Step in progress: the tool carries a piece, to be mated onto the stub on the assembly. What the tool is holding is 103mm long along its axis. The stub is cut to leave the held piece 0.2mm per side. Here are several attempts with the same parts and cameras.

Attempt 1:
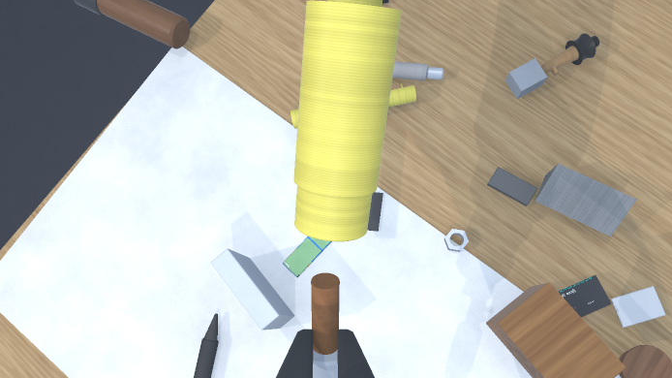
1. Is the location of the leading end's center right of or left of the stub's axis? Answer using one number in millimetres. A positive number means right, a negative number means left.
1.1
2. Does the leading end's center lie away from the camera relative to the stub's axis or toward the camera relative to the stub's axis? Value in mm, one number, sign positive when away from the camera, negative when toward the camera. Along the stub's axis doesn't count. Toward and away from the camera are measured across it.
2.7
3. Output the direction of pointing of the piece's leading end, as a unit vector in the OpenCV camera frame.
[-0.09, 0.92, 0.39]

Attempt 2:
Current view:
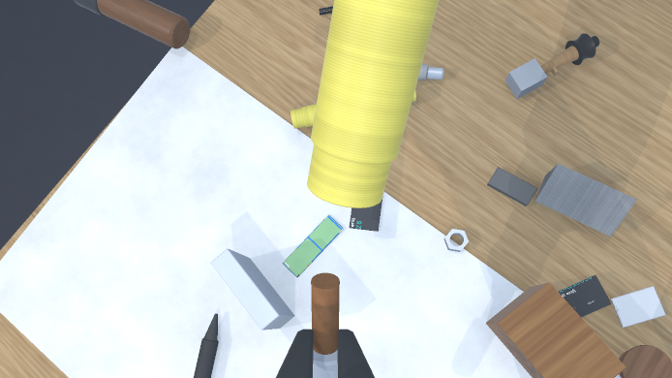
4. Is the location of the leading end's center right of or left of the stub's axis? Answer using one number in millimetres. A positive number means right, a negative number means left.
3.8
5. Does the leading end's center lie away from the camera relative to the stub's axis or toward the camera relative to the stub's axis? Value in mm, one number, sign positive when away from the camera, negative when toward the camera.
2.3
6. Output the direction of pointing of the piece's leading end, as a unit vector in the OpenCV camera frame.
[-0.18, 0.85, 0.49]

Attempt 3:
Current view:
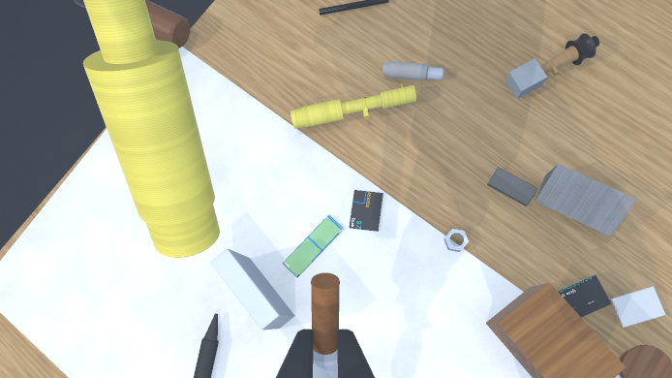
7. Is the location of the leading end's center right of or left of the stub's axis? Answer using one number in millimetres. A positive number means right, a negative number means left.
-29.7
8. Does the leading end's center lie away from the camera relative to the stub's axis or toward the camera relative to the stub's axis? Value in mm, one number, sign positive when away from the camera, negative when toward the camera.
17.5
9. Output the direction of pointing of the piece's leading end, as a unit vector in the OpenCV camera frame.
[0.07, 0.78, 0.62]

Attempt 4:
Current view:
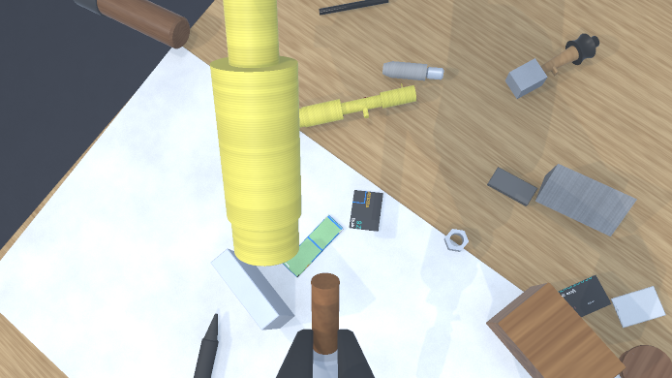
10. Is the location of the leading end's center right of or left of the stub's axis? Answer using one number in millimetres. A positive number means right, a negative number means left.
-12.9
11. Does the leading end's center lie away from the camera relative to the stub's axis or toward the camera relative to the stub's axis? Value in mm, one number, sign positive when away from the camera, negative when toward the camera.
12.7
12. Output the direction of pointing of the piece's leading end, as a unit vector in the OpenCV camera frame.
[0.00, 0.86, 0.51]

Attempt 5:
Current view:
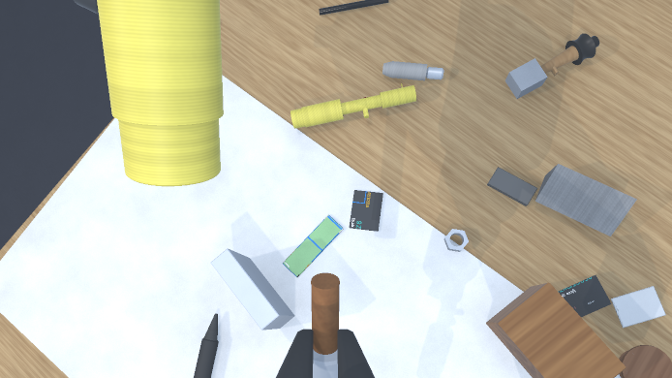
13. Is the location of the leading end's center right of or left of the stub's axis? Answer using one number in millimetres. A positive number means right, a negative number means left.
-26.6
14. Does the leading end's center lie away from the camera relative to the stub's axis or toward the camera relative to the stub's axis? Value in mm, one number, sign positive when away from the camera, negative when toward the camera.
-7.1
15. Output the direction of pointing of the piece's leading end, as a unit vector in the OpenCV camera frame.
[-0.05, 0.90, 0.44]

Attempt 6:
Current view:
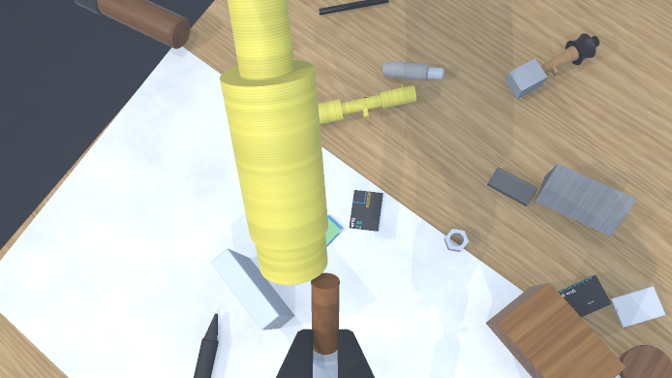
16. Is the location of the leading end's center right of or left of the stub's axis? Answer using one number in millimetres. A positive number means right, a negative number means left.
-6.8
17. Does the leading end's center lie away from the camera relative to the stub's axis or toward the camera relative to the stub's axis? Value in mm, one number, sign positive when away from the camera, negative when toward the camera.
4.8
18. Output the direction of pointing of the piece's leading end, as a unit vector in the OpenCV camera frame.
[0.08, 0.83, 0.56]

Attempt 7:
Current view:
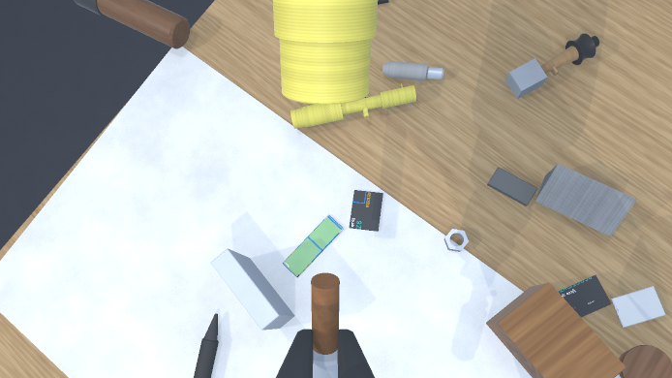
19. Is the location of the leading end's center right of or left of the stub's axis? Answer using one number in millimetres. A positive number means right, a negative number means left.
0.0
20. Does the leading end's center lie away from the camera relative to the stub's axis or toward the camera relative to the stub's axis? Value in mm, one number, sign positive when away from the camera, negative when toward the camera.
0.0
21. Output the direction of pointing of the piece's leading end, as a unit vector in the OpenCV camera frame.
[0.00, 0.86, 0.51]

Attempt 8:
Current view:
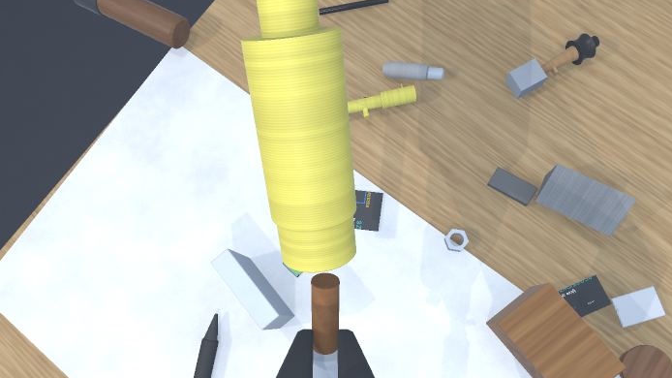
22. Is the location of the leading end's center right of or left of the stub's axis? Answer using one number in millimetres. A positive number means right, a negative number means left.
-1.2
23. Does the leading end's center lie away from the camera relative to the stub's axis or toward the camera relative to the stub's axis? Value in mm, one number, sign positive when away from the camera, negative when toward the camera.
-1.8
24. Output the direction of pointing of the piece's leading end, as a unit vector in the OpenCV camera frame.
[0.11, 0.88, 0.45]
